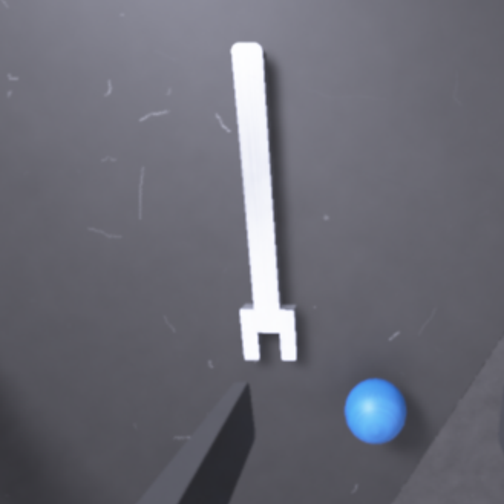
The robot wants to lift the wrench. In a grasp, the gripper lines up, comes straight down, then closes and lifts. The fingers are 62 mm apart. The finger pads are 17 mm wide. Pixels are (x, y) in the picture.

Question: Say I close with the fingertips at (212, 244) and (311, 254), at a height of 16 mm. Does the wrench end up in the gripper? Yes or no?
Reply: No
